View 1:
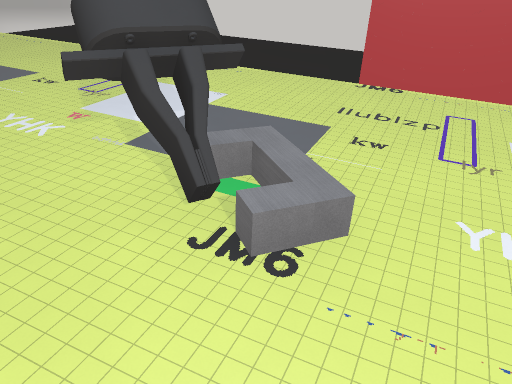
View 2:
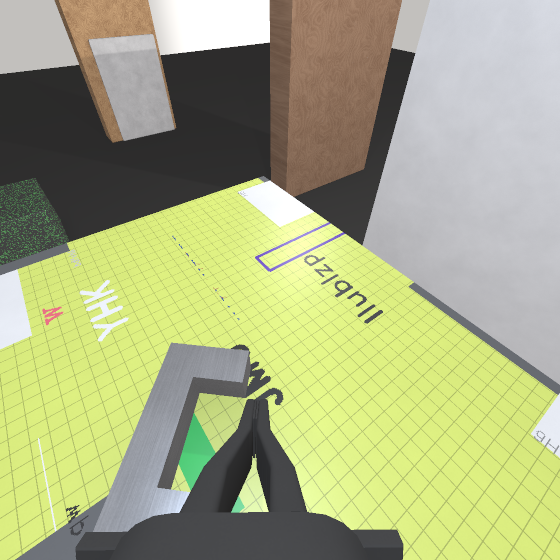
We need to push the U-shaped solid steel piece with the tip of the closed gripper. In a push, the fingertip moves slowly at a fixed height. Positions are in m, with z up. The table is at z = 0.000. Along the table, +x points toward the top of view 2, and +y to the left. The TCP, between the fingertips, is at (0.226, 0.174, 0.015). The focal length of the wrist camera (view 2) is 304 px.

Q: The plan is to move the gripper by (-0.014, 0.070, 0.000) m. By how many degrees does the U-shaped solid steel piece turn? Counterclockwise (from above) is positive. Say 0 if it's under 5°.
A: 0

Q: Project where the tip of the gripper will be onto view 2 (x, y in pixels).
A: (129, 442)

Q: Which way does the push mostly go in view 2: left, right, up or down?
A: left

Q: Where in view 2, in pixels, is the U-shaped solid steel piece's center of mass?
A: (180, 432)

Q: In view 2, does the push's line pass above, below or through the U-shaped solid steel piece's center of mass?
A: Through it

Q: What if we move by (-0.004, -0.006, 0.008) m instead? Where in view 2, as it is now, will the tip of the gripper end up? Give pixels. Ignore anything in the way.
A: (266, 419)
